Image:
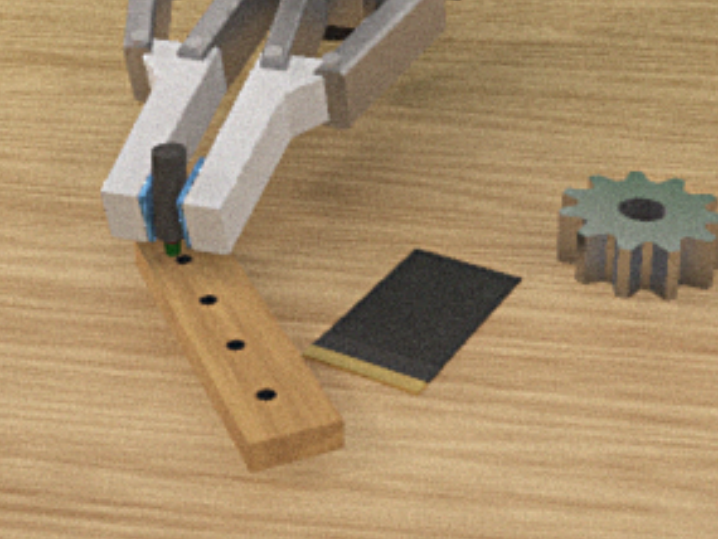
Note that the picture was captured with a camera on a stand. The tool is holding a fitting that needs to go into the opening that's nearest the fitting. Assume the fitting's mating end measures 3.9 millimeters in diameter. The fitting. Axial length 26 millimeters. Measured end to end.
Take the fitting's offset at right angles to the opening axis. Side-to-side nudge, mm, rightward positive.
2.4 mm
